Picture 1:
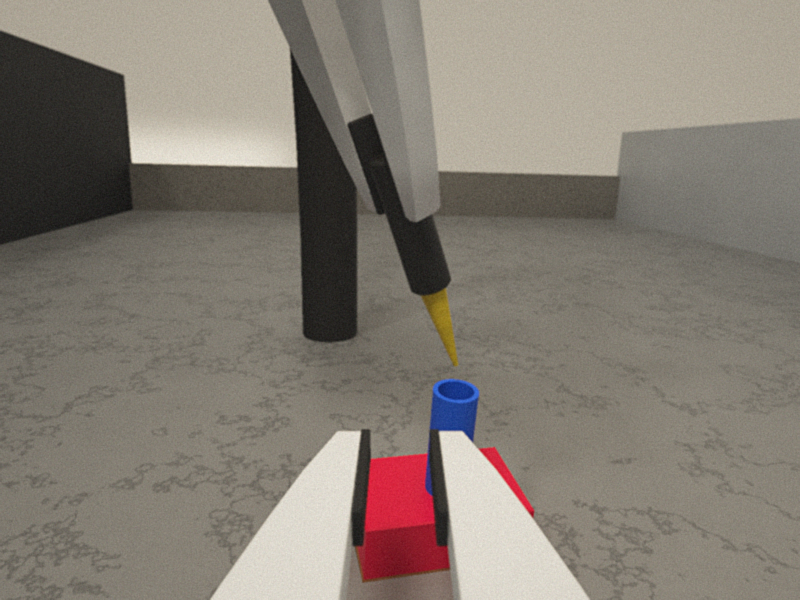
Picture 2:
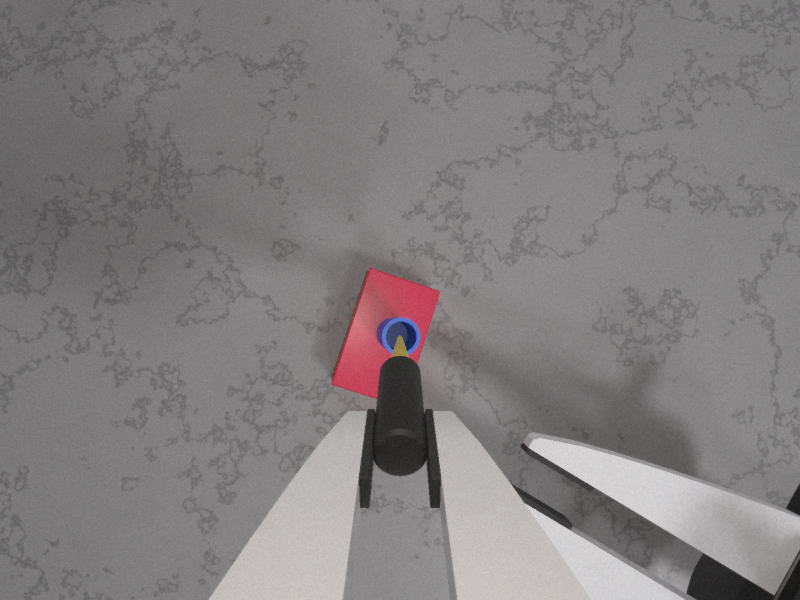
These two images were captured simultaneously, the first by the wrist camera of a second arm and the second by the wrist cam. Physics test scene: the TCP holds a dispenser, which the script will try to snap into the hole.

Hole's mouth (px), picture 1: x=456, y=390
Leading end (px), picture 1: x=455, y=364
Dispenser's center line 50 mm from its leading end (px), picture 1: x=413, y=227
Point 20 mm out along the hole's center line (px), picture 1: x=461, y=336
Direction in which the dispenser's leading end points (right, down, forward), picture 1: [0.29, 0.86, 0.42]
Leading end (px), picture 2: x=400, y=337
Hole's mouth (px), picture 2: x=401, y=336
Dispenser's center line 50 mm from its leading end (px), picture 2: x=400, y=406
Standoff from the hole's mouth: 8.9 mm
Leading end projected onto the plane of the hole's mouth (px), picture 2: x=397, y=336
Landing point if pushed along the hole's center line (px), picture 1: x=453, y=388

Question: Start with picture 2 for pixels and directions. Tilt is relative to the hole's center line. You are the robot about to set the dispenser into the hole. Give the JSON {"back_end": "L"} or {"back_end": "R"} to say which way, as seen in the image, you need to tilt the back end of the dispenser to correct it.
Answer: {"back_end": "R"}

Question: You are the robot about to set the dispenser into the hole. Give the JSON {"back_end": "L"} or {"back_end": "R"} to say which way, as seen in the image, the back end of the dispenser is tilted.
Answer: {"back_end": "L"}

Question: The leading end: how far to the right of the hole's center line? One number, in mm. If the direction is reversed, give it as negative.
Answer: -1.5

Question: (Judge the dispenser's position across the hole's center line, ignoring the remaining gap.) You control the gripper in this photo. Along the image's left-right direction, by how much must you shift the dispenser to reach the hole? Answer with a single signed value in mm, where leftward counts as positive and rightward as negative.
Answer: -1.5 mm

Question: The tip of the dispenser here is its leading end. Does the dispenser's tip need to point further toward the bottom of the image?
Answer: Yes

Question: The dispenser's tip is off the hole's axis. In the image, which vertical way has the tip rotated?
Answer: Up

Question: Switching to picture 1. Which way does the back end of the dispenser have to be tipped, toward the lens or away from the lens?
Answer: Away from the lens

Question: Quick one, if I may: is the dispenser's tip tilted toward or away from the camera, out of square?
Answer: Away

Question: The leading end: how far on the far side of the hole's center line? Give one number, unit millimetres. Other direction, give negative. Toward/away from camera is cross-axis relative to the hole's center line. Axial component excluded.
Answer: 1.2

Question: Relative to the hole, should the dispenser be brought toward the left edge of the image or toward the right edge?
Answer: It should be brought toward the right edge.

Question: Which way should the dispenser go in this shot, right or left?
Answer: It should go right.
